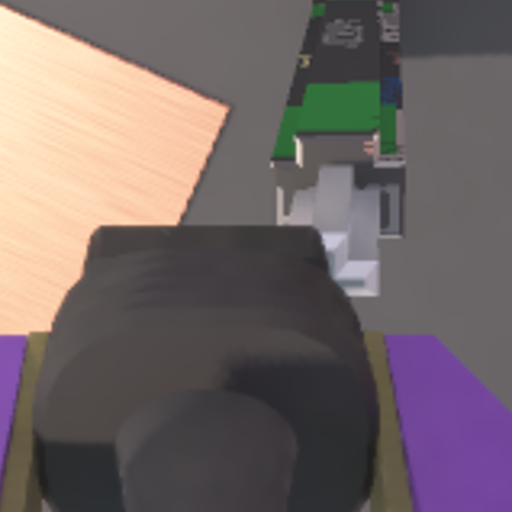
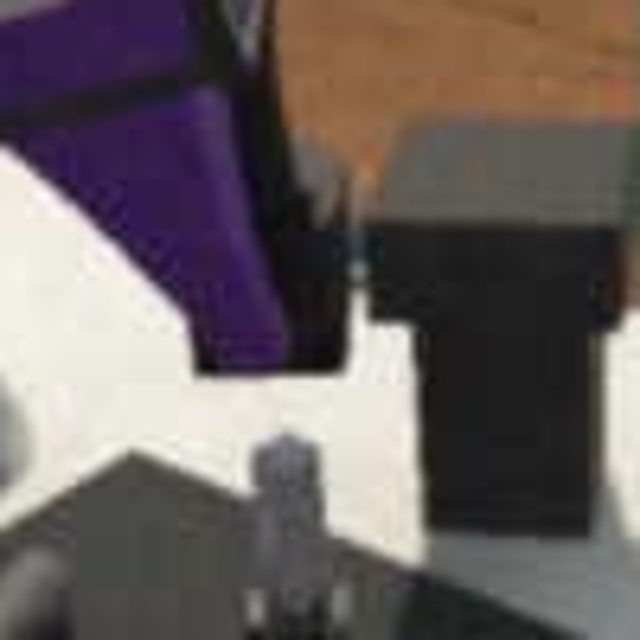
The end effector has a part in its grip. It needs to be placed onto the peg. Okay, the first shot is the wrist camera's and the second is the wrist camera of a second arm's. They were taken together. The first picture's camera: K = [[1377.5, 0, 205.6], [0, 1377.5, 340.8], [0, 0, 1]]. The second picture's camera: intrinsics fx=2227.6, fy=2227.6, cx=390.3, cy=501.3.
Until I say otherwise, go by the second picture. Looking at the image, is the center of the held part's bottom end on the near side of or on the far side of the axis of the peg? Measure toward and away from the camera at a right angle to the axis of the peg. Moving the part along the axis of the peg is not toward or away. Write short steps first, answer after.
The second picture: leading end at (275, 334), peg at (284, 443)
The first picture: leading end at (206, 331), peg at (329, 283)
Let g be the gap along the axis, d the offset away from the second picture's camera, and s the offset to the right in the second picture
s ≈ 0.2 mm
In the second picture it looks 13.4 mm out along the axis: 0.86 g + 0.51 d = 13.4
In the first picture it looks -9.8 mm across the axis (right is positive): -0.98 d - 0.19 s = -9.8
Solving: g = 9.7 mm, d = 10.0 mm
So: far side
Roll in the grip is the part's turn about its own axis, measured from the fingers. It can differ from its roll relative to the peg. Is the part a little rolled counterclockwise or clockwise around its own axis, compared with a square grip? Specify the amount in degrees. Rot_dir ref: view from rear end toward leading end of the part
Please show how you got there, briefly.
Across its leading end, its midline runs from (198, 336) to (352, 332)
Square in the fingers, that would run from (198, 336) to (352, 332)
So it's rolled about 0°
So: 0 deg
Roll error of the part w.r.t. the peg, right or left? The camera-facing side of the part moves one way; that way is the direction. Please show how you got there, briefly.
Across its leading end, its midline runs from (198, 336) to (352, 332)
Matched to the peg, that would run from (197, 338) to (352, 330)
So it's rolled about 3° left
So: left
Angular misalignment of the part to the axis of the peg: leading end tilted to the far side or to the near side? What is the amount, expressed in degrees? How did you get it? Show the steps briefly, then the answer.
Leading end at (275, 334)
30 mm back along its center line: (252, 120)
If it were straight, that would be at (253, 106)
The difference has a component of 12.0 px to the near side
At about 3.35 px/mm, that's 12.0 / 3.35 = 3.6 mm
Its rear end leans asin(3.6 / 30) = 7° that way, so its leading end points to the far side
So: far side, 7 deg
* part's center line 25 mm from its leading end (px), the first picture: (206, 475)
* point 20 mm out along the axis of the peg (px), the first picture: (319, 377)
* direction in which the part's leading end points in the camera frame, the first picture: [0.00, -0.40, 0.92]
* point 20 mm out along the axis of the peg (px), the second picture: (270, 297)
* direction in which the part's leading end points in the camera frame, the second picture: [0.05, 0.77, 0.63]
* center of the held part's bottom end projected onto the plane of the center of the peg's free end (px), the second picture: (281, 402)
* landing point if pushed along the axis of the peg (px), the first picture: (218, 289)
